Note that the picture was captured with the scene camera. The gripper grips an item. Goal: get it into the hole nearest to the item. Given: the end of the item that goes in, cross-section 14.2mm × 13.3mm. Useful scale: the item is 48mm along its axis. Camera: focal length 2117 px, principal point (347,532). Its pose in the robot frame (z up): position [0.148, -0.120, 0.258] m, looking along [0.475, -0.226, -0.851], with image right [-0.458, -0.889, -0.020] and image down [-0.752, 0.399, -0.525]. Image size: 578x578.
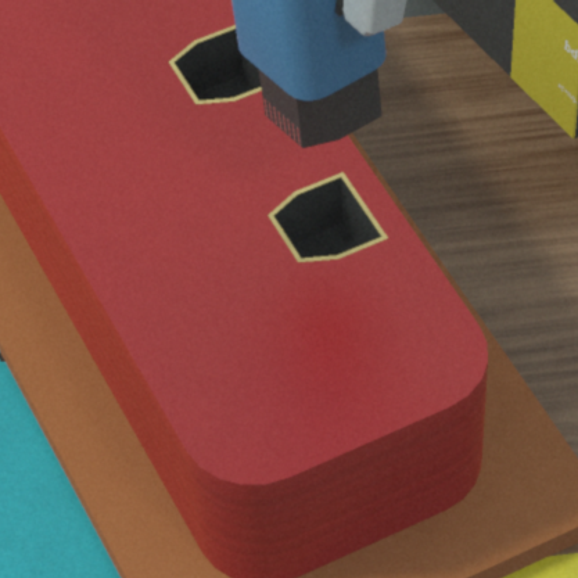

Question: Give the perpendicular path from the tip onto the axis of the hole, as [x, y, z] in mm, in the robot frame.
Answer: [0.0, 0.0, 0.0]
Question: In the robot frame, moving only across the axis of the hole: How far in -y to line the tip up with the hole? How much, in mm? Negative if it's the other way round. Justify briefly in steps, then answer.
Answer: Move right ≈ 0.0 mm, along [-0.42, -0.91, 0.00]
Move away from the camera ≈ 0.0 mm, along [0.91, -0.42, 0.00]
y: 0.0 × -0.91 + 0.0 × -0.42 = 0.0 mm
=> 0.0
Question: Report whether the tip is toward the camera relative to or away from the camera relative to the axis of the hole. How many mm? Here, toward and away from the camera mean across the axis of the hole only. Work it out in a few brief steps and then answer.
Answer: Tip at (319,113), hole at (324,221)
Gap along the axis ≈ 25.4 mm
Pushed straight in, it lands at (324,221)
Its miss has a component of 0.1 px toward the camera
Scale that way ≈ 4.75 px/mm
Offset = 0.1 / 4.75 = 0.0 mm
=> 0.0 mm
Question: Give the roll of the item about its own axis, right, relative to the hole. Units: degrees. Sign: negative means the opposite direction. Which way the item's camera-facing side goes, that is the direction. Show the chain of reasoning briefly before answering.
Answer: Across its tip, its midline runs from (284,133) to (354,94)
Matched to the hole, that would run from (280,129) to (358,98)
So it's rolled about 9° right
=> 9
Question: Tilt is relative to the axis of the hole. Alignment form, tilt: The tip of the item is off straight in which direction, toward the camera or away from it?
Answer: The tip is off straight by 7° toward the camera.
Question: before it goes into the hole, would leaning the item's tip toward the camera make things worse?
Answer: yes
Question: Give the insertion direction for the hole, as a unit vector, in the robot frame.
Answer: [0.00, 0.00, -1.00]
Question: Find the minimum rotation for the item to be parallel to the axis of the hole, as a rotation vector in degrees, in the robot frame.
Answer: [0, -7, 0]
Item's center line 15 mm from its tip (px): (310,35)
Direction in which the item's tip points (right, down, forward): [0.08, 0.62, 0.78]
